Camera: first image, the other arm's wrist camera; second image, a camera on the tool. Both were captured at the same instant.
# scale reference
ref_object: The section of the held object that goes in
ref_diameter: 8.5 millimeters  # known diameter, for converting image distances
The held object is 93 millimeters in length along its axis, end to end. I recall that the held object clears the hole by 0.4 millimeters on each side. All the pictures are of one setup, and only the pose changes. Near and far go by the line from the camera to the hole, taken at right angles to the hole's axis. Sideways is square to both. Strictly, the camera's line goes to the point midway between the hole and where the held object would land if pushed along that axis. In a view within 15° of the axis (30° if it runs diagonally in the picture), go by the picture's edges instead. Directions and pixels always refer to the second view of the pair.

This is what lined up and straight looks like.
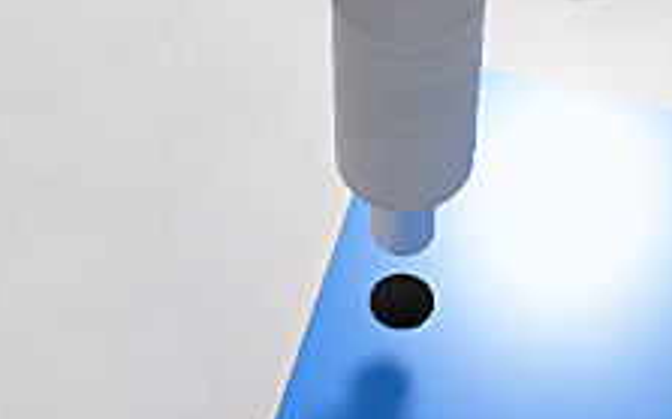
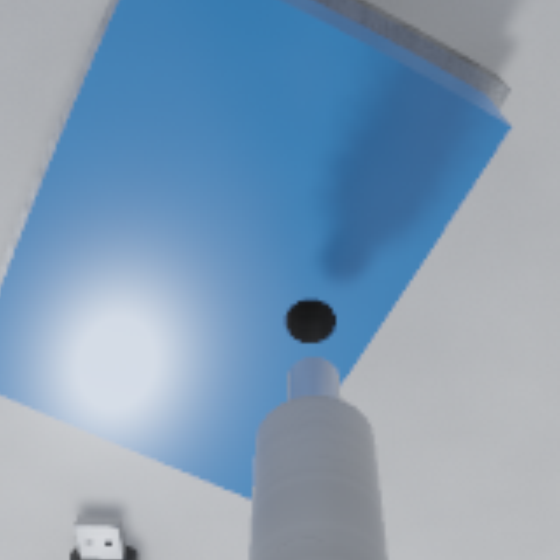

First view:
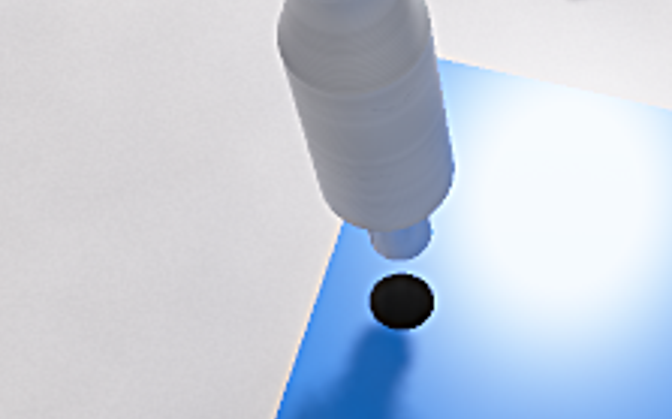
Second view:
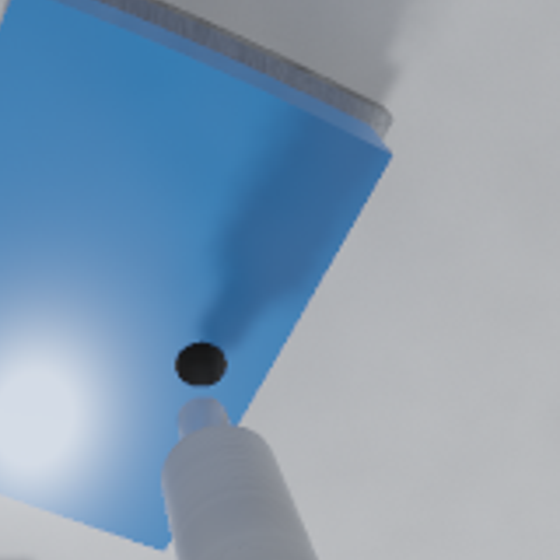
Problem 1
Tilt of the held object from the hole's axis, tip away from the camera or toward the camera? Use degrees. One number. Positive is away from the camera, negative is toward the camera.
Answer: 4

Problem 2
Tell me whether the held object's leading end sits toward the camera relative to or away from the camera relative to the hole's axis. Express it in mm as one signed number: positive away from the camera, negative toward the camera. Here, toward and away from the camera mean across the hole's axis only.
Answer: 2.4
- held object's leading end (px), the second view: [201, 416]
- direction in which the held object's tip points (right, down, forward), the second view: [-0.15, -0.48, 0.86]
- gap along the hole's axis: 13.4 mm

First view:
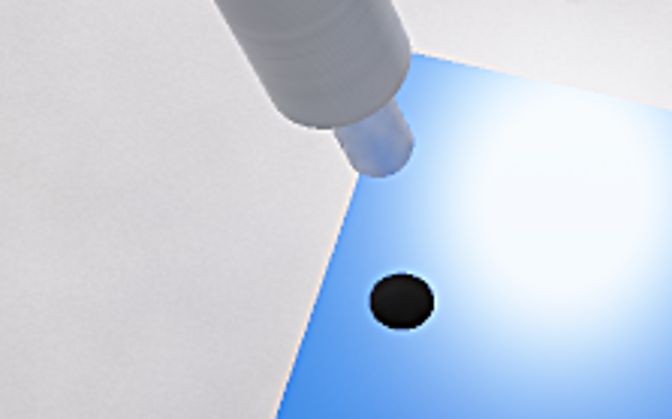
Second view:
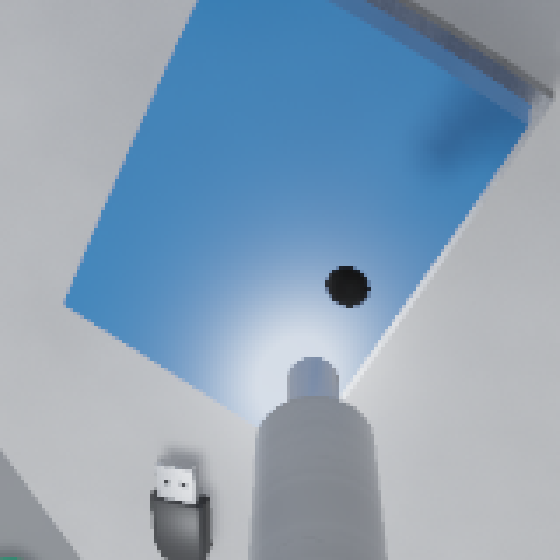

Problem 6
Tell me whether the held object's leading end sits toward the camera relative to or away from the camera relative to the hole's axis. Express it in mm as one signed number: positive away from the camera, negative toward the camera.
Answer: -3.1
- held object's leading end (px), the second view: [312, 375]
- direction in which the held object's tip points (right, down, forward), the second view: [0.08, -0.59, 0.80]
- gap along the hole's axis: 41.2 mm

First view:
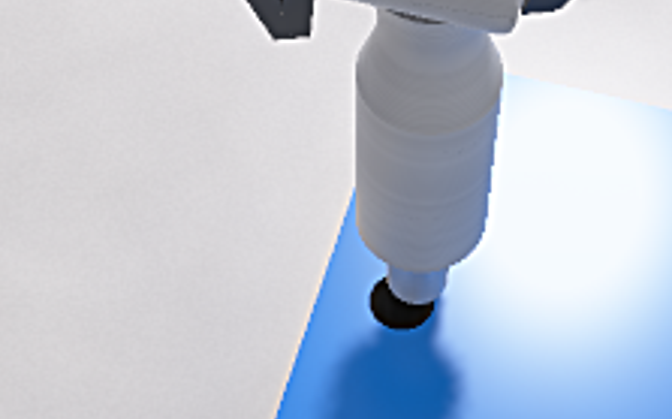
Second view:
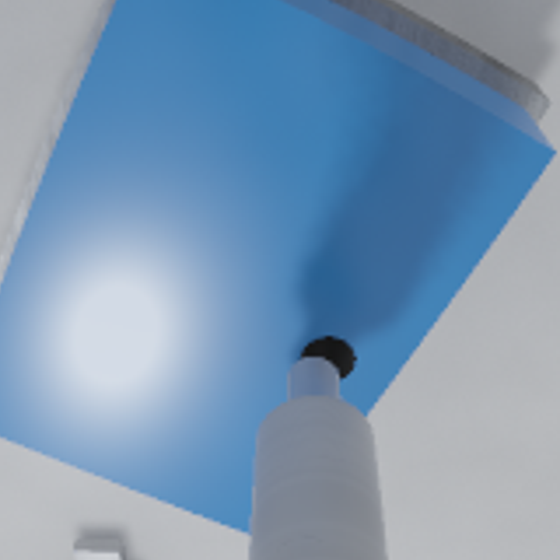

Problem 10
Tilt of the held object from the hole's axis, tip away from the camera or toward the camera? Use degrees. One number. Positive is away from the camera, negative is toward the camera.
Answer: 3

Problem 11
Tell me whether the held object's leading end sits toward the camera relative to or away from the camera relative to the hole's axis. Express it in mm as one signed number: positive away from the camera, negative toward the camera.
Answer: 1.4
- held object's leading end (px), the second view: [312, 375]
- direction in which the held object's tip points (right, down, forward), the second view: [0.08, -0.59, 0.80]
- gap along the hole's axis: 2.2 mm

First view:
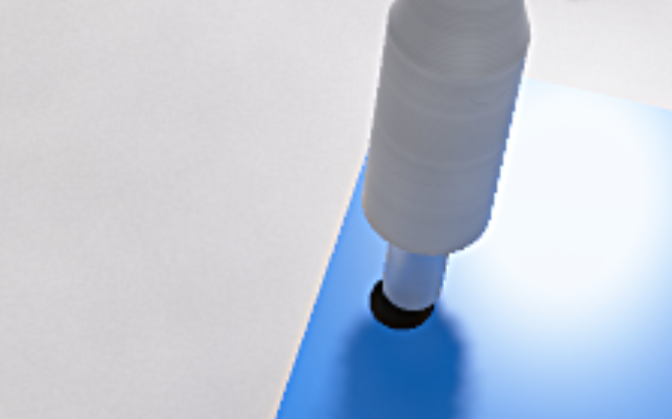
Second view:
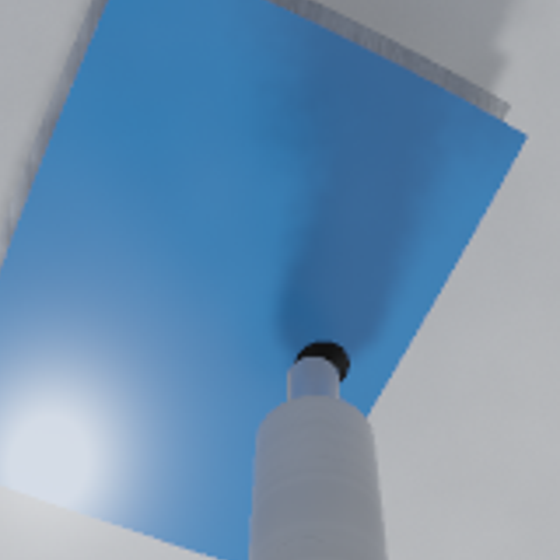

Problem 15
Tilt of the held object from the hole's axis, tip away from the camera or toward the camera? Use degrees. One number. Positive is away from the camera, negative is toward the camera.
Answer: -4

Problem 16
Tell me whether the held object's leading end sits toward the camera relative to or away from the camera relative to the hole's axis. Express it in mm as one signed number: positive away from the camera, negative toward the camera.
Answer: 0.7
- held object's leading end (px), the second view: [312, 375]
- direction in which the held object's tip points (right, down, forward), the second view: [0.08, -0.59, 0.80]
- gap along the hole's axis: 0.7 mm

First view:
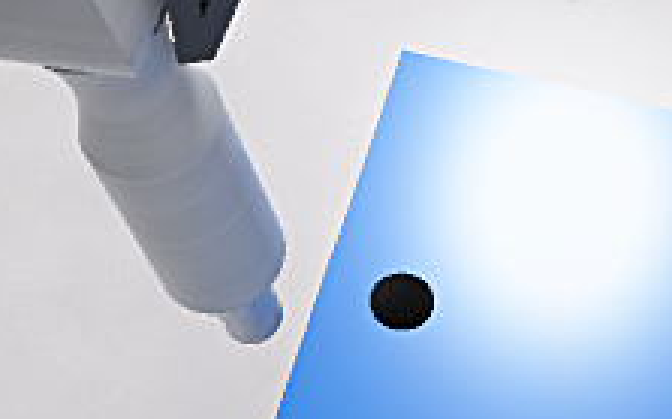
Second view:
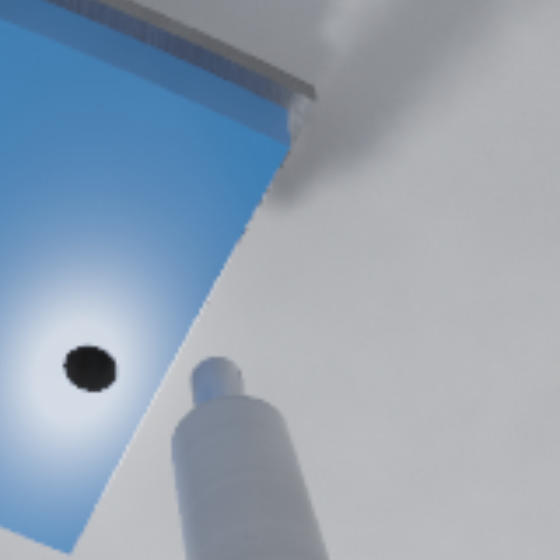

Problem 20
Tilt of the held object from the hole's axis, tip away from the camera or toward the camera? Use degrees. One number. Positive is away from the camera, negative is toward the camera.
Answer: 3

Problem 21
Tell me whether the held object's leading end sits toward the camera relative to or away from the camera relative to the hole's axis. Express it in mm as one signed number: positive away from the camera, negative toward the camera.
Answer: -5.1
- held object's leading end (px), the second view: [214, 376]
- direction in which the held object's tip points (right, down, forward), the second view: [-0.11, -0.58, 0.80]
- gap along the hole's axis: 1.1 mm
